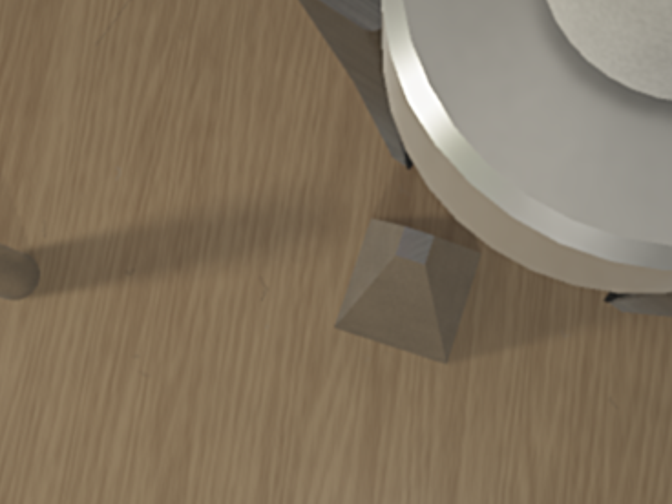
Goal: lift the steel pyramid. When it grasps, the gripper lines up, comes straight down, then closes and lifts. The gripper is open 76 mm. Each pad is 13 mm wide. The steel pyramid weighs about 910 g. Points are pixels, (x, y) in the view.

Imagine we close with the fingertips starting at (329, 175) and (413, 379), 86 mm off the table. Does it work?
No
